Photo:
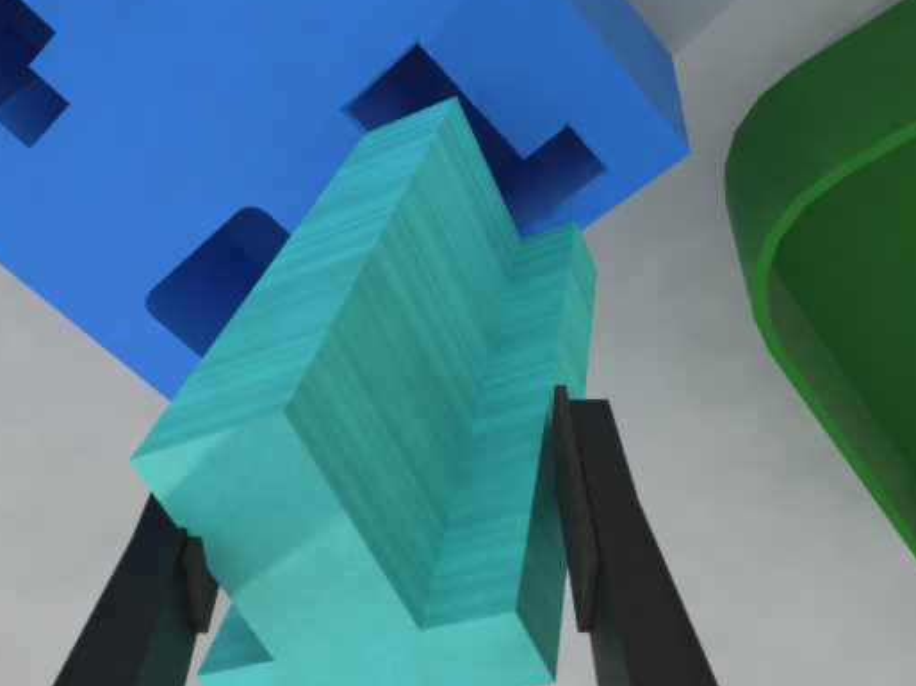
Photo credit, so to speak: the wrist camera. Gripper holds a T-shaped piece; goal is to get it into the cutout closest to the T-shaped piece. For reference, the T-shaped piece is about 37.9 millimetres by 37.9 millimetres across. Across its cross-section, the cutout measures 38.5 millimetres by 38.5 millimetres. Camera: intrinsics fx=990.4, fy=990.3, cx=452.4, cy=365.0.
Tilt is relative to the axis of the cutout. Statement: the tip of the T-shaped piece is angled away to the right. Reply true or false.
true
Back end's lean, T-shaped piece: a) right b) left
b
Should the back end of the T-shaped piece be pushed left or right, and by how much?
Right, 4°
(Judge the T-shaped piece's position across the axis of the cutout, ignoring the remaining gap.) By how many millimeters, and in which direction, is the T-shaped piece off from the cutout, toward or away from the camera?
6 mm away from the camera
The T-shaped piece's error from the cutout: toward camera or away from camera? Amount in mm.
Away from camera, 6 mm.
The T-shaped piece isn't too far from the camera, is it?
Yes, it is.
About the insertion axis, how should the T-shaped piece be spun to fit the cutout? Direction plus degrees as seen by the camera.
CCW 17°
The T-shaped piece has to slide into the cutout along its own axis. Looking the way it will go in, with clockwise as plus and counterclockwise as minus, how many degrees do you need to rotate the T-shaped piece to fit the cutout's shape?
-17°
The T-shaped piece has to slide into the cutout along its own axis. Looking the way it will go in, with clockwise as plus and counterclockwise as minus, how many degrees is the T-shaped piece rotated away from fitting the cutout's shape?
+17°
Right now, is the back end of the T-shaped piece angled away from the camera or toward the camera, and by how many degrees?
Toward the camera, 3 degrees
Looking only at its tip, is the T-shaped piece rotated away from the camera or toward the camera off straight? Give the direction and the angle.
Away from the camera, 3°
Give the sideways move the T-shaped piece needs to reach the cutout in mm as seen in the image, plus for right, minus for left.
-3 mm
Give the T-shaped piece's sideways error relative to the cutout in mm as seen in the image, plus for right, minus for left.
+3 mm
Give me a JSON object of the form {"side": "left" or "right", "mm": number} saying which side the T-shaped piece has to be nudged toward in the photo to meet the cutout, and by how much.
{"side": "left", "mm": 3}
